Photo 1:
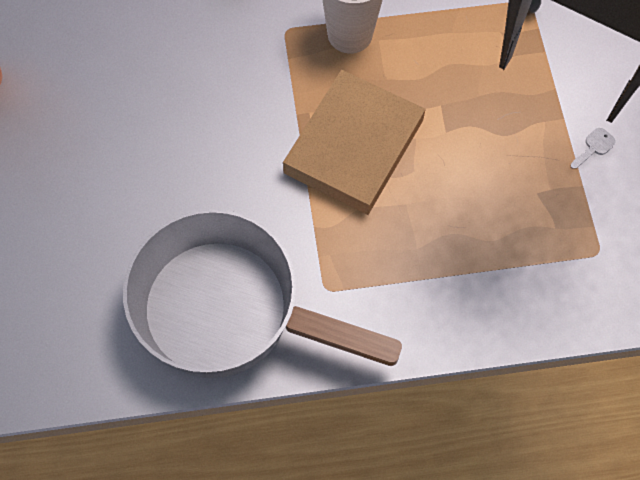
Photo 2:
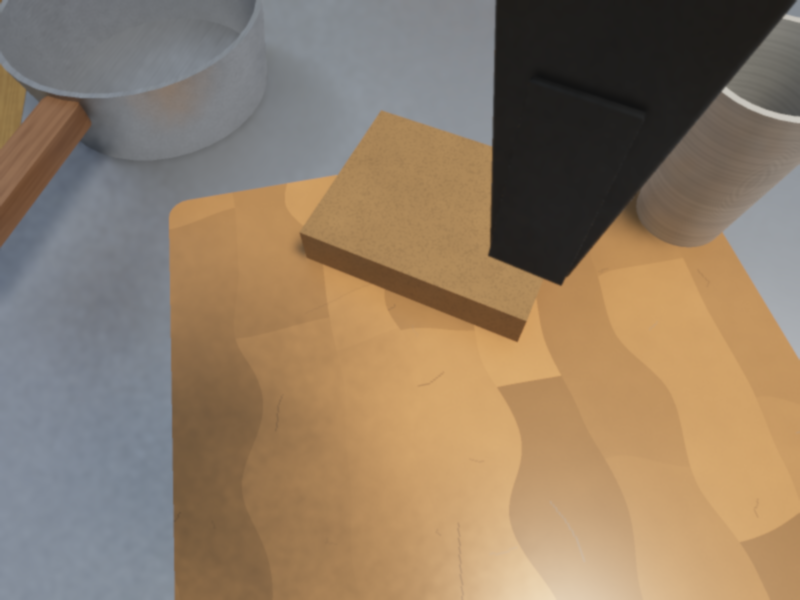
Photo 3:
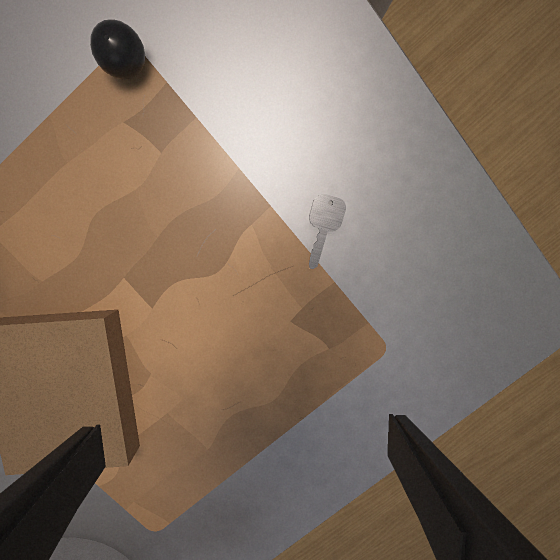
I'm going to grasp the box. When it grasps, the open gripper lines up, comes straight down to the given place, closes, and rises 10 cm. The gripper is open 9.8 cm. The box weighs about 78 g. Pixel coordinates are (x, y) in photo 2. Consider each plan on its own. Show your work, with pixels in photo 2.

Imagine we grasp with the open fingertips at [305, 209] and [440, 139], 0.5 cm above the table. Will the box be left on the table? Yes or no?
Way in: clear.
The fingers overlap it by 2.0 cm from their tips.
They meet a corner or a slope.
That's too steep for friction to hold.
Answer: Yes

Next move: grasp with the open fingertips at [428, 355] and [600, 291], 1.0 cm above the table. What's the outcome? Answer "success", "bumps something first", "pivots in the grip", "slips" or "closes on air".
Way in: clear.
The fingers overlap it by 1.5 cm from their tips.
They meet a corner or a slope.
That's too steep for friction to hold.
Answer: slips
